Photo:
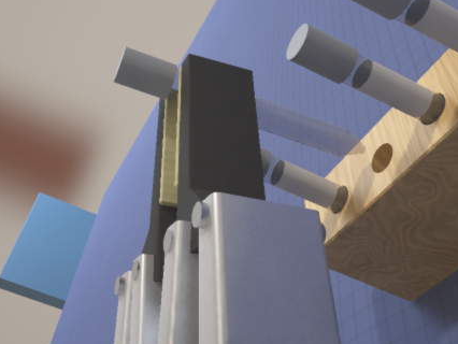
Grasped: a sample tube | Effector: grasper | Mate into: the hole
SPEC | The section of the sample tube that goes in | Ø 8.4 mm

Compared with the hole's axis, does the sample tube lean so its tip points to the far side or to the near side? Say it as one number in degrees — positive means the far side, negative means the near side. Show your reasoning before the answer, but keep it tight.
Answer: If it were straight, the sample tube would be seen about 61° from end-on
It's seen about 60° from end-on
Its tail end leans 61 - 60 = 1° to the near side, so its tip points to the far side
=> 1

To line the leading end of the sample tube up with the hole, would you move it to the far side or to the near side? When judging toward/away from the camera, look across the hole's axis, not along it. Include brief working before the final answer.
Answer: Tip at [363, 149], hole at [381, 157]
Gap along the axis ≈ 4.2 mm
Pushed straight in, it lands at [375, 155]
Its miss has a component of 6.9 px to the far side
Scale that way ≈ 1.87 px/mm
Offset = 6.9 / 1.87 = 3.7 mm
=> Near side

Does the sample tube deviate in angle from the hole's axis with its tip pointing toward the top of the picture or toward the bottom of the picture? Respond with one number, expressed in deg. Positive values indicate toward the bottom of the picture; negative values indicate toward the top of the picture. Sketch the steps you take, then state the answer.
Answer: Tip at [363, 149]
50 mm back along its center line: [208, 95]
If it were straight, that would be at [213, 80]
The difference has a component of 16.0 px toward the bottom of the picture
At about 3.61 px/mm, that's 16.0 / 3.61 = 4.4 mm
Its tail end leans asin(4.4 / 50) = 5° that way, so its tip points toward the top of the picture
=> -5

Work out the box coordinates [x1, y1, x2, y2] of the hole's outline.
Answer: [371, 143, 392, 173]

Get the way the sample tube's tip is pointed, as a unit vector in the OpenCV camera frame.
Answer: [0.92, 0.33, 0.20]

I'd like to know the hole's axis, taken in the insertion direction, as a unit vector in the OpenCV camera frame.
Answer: [0.89, 0.41, 0.19]
